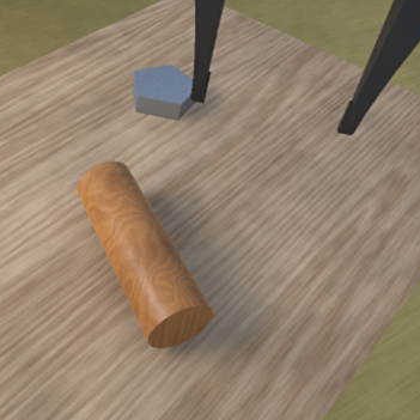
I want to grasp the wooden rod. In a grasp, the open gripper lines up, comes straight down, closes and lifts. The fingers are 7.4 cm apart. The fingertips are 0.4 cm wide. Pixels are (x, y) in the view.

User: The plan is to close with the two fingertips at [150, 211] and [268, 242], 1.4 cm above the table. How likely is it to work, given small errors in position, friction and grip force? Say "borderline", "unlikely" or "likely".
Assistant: unlikely
